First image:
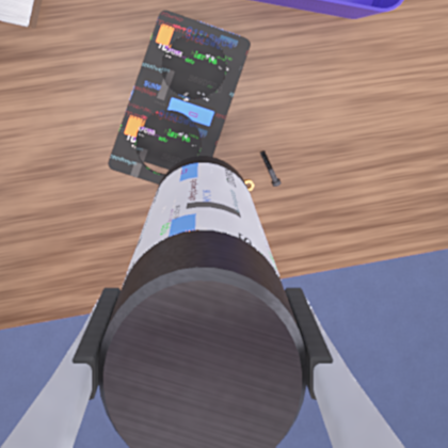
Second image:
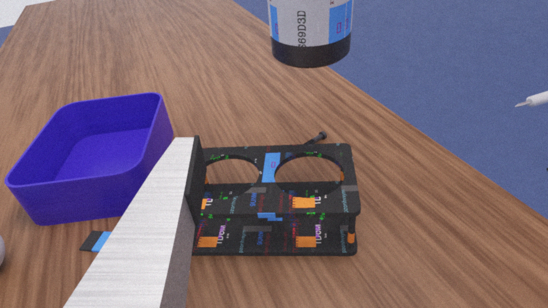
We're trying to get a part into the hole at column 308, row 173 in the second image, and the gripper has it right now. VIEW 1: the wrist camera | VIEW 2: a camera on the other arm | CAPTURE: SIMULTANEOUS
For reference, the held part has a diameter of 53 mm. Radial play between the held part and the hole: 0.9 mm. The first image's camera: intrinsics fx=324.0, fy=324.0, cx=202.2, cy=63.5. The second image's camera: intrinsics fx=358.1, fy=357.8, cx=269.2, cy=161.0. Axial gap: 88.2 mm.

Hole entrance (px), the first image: x=168, y=142
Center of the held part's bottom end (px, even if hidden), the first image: x=202, y=201
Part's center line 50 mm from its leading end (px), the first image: x=202, y=253
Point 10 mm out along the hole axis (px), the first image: x=167, y=145
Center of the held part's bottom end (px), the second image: x=310, y=51
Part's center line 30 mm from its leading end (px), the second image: x=310, y=6
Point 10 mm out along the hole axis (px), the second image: x=308, y=163
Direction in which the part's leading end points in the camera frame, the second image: [0.08, 0.74, 0.67]
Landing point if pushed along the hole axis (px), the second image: x=313, y=153
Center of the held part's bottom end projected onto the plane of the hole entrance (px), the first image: x=196, y=156
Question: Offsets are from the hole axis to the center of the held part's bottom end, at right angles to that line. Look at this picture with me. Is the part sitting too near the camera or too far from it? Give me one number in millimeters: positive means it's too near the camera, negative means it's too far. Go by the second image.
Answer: -26 mm
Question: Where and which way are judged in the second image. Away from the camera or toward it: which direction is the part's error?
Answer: Away from the camera.
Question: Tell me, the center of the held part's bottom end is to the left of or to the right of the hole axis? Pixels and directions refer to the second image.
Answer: Right
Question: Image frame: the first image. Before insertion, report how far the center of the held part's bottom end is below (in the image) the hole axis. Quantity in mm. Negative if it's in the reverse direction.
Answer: 12
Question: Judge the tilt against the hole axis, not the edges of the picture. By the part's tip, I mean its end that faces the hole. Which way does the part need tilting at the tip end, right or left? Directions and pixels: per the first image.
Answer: Left
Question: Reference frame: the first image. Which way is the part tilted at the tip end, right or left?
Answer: Right
